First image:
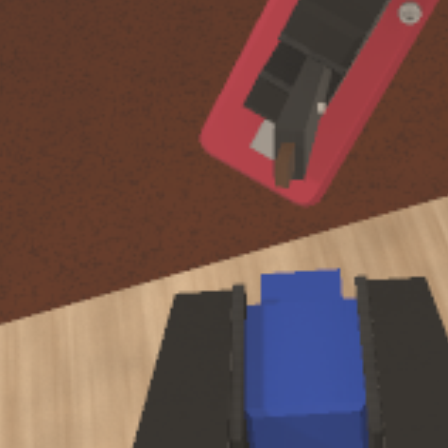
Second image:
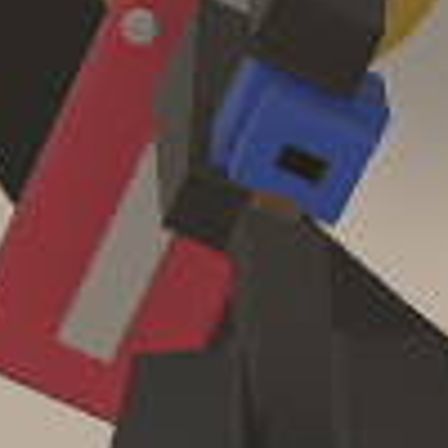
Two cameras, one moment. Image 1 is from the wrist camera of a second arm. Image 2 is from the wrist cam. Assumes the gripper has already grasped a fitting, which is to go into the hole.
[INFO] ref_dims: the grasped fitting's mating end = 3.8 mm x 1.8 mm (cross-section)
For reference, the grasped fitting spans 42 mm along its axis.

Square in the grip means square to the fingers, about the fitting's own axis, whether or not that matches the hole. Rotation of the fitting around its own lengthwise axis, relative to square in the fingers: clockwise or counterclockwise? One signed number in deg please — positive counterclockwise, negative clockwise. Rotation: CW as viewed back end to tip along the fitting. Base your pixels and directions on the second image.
-26
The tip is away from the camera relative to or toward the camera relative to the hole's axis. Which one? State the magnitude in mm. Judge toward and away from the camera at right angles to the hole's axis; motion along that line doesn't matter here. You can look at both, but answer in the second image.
Toward, 3.6 mm
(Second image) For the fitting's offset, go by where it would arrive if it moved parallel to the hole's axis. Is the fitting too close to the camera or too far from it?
Too close
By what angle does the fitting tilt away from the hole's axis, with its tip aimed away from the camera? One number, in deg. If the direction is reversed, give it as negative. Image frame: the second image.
-12
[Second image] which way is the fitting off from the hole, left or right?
left
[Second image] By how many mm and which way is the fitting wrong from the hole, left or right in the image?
2.7 mm left
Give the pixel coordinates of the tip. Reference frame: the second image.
(273, 202)
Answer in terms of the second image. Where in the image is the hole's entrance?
(301, 164)
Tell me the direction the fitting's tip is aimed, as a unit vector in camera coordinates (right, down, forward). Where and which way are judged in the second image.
[-0.02, -0.42, 0.91]
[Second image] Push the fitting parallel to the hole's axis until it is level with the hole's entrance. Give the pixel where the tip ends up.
(272, 129)
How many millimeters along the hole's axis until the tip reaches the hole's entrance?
21.6 mm
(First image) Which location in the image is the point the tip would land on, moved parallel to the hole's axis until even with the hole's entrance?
(284, 281)
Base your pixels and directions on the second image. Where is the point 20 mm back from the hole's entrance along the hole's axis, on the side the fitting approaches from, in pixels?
(305, 234)
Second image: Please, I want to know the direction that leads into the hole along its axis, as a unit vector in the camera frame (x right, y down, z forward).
[0.02, -0.23, 0.97]
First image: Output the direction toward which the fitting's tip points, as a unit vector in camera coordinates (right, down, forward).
[-0.17, 0.41, -0.90]
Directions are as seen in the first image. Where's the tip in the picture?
(281, 175)
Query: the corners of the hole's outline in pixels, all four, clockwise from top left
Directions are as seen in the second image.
(286, 145), (326, 163), (316, 183), (276, 165)
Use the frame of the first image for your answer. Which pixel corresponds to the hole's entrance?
(303, 306)
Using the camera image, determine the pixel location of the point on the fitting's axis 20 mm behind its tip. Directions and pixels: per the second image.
(283, 334)
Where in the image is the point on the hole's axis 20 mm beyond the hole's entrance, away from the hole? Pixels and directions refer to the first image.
(299, 206)
